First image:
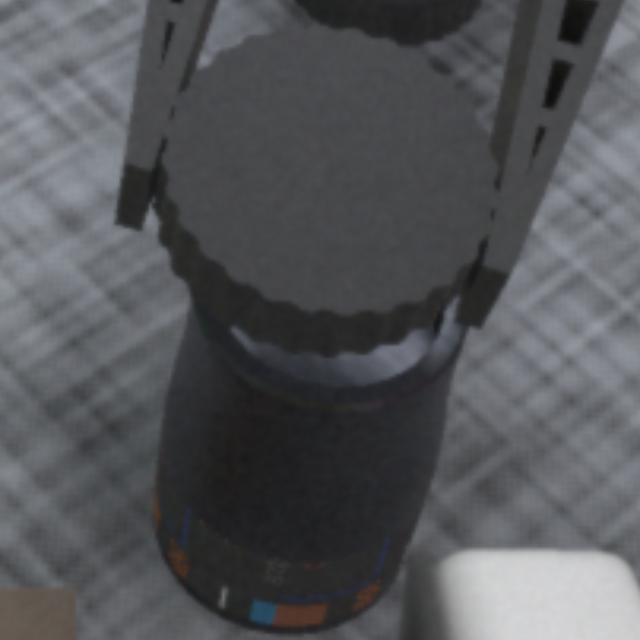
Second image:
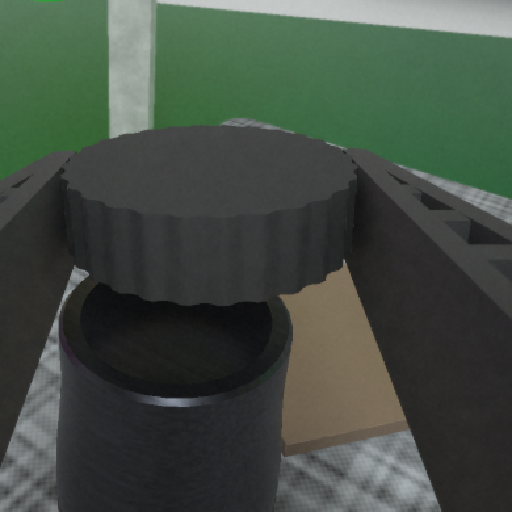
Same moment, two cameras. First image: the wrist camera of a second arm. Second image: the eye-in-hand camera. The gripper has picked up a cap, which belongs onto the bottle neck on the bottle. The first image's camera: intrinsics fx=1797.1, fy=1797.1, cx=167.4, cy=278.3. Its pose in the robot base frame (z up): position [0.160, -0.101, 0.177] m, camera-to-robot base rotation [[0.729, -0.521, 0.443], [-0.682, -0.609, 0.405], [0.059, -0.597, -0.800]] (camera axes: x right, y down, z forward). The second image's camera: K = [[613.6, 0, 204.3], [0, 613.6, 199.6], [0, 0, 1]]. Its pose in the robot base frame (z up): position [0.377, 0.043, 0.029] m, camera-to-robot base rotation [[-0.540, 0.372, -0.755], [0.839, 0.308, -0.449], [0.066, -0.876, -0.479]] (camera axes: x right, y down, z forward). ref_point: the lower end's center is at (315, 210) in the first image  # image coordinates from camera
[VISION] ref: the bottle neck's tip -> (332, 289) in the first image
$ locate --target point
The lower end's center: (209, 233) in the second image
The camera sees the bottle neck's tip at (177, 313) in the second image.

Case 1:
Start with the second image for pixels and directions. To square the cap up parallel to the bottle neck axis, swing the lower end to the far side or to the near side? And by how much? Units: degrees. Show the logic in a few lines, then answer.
Lower end at (209, 233)
10 mm back along its center line: (209, 178)
If it were straight, that would be at (213, 181)
The difference has a component of 3.4 px to the far side
At about 2.71 px/mm, that's 3.4 / 2.71 = 1.3 mm
Its top leans asin(1.3 / 10) = 7° that way, so its lower end points to the near side
Final answer: 7° to the far side
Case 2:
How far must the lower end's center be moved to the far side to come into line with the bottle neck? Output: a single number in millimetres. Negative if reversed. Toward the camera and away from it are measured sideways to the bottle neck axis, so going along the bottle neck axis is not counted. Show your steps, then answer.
The second image: lower end at (209, 233), bottle neck at (177, 313)
The first image: lower end at (315, 210), bottle neck at (332, 289)
Let g be the gap along the axis, d the offset away from the second image's camera, and s the offset to the right in the second image
s ≈ 4.8 mm
In the second image it looks 13.9 mm out along the axis: 0.78 g + 0.63 d - 0.02 s = 13.9
In the first image it looks 10.8 mm out along the axis: 0.61 g - 0.79 d + 0.03 s = 10.8
Solving: g = 17.8 mm, d = 0.2 mm
Final answer: -0.2
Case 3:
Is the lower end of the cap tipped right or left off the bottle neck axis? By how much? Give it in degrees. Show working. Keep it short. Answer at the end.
Lower end at (209, 233)
10 mm back along its center line: (209, 178)
If it were straight, that would be at (213, 181)
The difference has a component of 4.7 px left
At about 6.01 px/mm, that's 4.7 / 6.01 = 0.8 mm
Its top leans asin(0.8 / 10) = 5° that way, so its lower end points right
Final answer: 5° right
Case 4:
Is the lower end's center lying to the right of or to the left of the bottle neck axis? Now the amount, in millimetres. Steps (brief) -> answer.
Lower end at (209, 233), bottle neck at (177, 313)
Gap along the axis ≈ 17.8 mm
Pushed straight on, it lands at (203, 314)
Its miss has a component of 25.9 px right
Scale that way ≈ 5.35 px/mm
Offset = 25.9 / 5.35 = 4.8 mm
Final answer: 4.8 mm right
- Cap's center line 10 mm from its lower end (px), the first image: (327, 175)
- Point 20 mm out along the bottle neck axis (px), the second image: (182, 221)
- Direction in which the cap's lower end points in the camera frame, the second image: [0.01, 0.93, 0.36]
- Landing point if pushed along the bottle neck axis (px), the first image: (301, 283)
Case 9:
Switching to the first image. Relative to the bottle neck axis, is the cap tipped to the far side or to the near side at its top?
Near side
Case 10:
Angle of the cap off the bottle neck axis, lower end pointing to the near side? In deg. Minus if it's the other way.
-7
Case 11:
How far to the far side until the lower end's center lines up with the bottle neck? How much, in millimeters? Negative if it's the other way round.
-0.1
